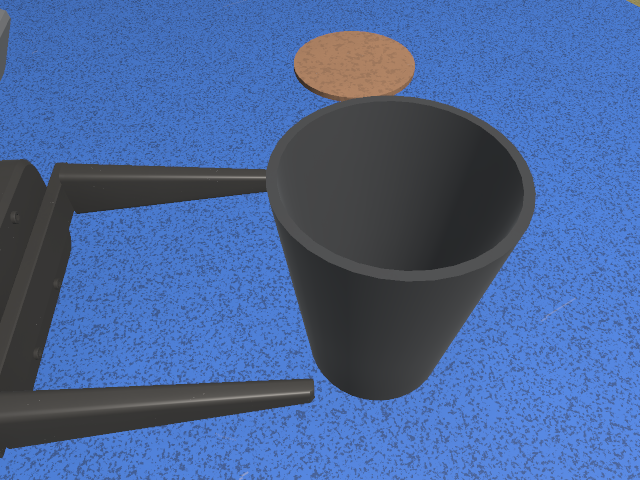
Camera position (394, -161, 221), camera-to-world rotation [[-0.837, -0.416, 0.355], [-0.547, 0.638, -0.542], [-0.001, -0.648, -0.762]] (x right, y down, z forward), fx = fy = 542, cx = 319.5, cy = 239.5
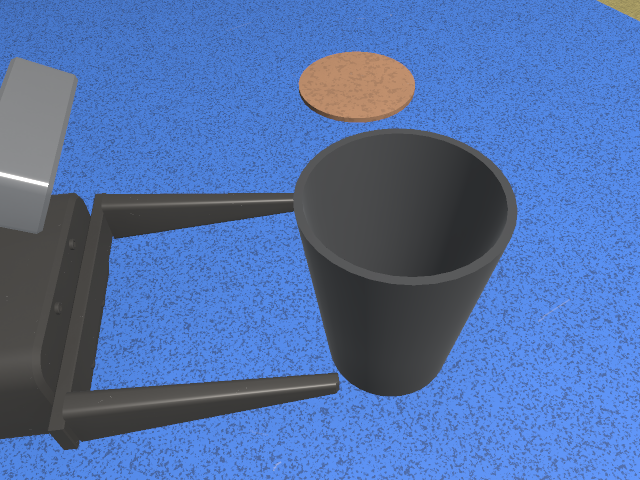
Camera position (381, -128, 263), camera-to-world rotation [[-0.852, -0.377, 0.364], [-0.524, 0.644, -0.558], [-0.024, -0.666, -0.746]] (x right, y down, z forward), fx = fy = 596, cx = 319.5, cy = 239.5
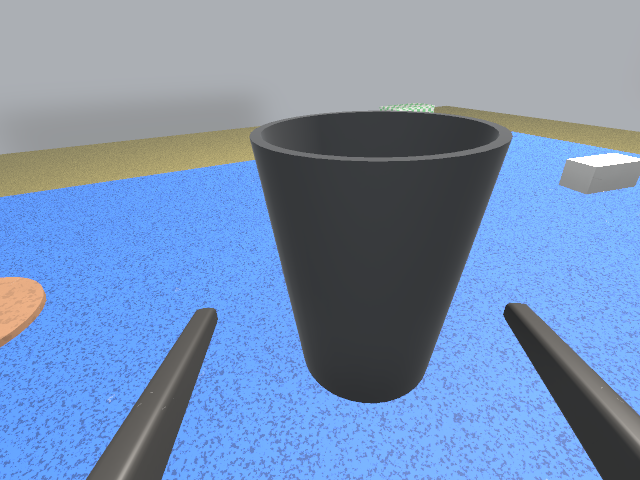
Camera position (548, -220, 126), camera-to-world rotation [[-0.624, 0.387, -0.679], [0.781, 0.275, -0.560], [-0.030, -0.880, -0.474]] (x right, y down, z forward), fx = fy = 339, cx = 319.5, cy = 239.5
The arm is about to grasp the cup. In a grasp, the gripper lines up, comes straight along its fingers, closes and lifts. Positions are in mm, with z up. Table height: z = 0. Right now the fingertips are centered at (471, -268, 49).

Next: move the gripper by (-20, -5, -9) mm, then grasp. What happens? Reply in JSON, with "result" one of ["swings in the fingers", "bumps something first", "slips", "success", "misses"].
{"result": "success"}

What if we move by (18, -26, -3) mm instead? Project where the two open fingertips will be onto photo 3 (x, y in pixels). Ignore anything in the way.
(131, 318) and (408, 314)
